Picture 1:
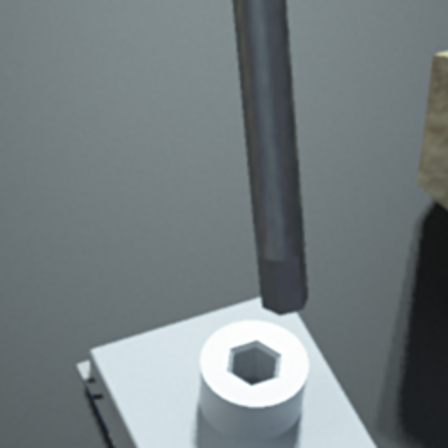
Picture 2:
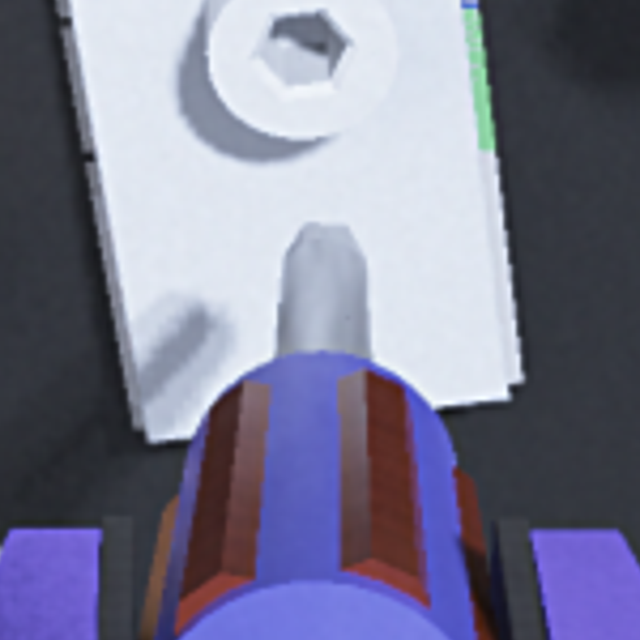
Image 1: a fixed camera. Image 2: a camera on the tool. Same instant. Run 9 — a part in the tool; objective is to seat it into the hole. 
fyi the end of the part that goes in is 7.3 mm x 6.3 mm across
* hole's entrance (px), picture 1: (254, 362)
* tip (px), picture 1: (285, 305)
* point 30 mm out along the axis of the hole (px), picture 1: (267, 240)
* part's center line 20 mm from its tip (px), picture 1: (275, 187)
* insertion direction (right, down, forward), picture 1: [0.01, 0.60, 0.80]
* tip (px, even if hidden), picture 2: (324, 258)
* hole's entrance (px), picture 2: (303, 54)
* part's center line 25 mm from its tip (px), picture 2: (323, 321)
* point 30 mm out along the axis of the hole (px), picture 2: (316, 221)
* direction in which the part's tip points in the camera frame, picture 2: [0.05, -0.09, 0.99]
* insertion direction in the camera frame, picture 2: [0.00, -0.42, 0.91]
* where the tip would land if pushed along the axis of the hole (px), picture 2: (314, 127)
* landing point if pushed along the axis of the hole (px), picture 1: (274, 397)

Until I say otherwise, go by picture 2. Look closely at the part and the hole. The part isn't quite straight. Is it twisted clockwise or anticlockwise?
clockwise

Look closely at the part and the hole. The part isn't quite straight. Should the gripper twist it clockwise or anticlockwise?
anticlockwise

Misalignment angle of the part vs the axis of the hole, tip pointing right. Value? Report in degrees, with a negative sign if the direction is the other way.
1

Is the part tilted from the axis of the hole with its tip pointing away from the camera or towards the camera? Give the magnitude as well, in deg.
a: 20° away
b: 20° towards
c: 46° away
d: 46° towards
a

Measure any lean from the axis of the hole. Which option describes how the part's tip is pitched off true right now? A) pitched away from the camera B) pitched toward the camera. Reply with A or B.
A

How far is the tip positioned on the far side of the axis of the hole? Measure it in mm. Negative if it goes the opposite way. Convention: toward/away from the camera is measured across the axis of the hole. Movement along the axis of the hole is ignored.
7.6

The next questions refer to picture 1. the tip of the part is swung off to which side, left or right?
right

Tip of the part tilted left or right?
Right
